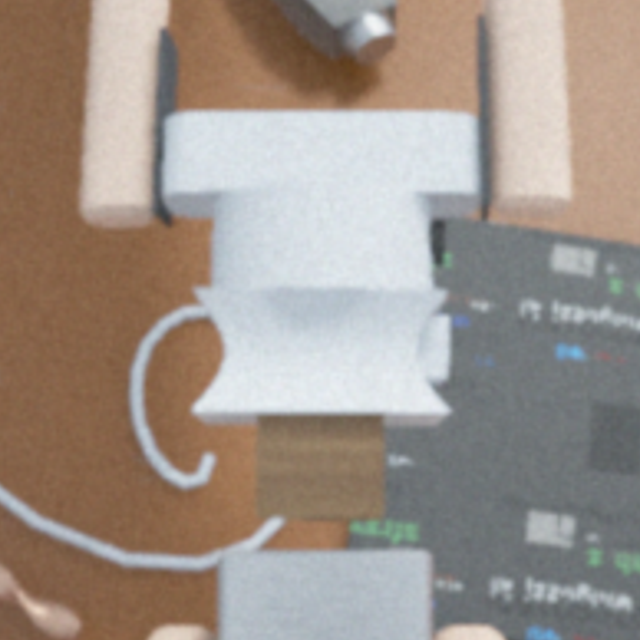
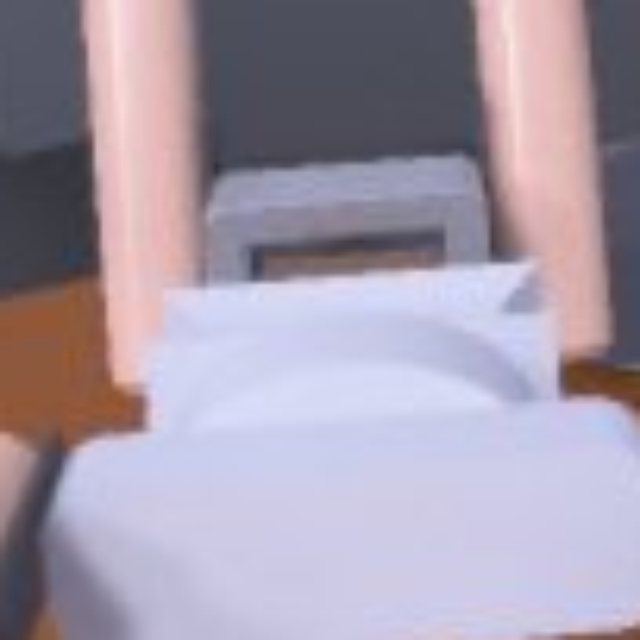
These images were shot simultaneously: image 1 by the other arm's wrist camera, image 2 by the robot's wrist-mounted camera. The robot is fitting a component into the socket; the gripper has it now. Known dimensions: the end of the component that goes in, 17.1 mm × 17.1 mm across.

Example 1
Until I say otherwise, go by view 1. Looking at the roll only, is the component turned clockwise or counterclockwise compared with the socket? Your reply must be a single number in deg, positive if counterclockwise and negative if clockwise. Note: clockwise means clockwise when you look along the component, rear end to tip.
0
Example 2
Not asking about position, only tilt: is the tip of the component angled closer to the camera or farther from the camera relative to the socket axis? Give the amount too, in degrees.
0°
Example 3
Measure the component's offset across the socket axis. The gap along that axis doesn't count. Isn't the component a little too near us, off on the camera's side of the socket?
Yes
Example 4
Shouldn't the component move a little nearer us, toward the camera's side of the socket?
No
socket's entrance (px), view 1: (325, 551)
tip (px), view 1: (320, 520)
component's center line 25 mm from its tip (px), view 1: (321, 343)
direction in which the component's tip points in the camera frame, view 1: [0.00, 1.00, -0.05]
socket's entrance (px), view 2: (354, 335)
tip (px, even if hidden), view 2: (360, 337)
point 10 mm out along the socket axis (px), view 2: (354, 365)
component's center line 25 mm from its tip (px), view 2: (358, 420)
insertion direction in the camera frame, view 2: [-0.04, -0.20, 0.98]
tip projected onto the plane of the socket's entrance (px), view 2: (360, 324)
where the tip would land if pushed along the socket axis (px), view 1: (320, 551)
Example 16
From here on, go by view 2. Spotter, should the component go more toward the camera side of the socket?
No
